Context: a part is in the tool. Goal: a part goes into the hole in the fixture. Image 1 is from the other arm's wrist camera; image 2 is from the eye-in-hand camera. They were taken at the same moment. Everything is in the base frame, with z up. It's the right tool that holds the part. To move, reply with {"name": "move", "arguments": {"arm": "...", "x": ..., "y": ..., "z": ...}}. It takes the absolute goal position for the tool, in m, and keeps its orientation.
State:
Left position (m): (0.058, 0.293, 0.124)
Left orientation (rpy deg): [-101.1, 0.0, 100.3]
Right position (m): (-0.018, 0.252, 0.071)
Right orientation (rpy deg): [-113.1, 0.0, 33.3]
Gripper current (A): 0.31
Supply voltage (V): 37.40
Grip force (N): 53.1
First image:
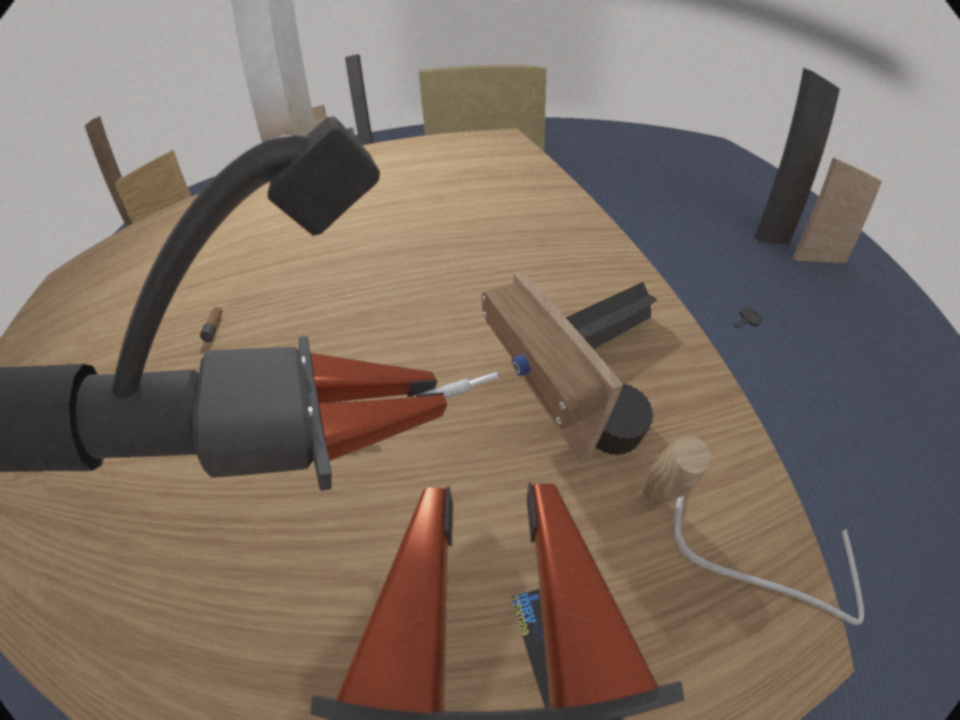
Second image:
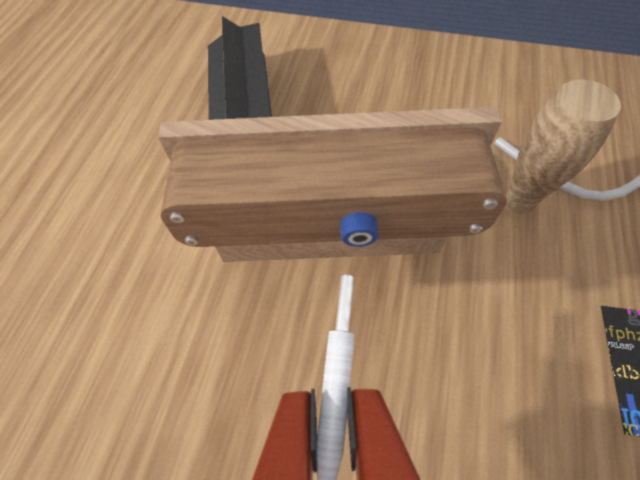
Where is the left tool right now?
(0.058, 0.293, 0.124)

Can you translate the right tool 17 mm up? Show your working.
Now at (-0.018, 0.252, 0.071)
Move by (0.000, 0.000, 0.017)
x: -0.018 + 0.000 = -0.018
y: 0.252 + 0.000 = 0.252
z: 0.071 + 0.017 = 0.088
Final answer: {"name": "move", "arguments": {"arm": "right", "x": -0.018, "y": 0.252, "z": 0.088}}
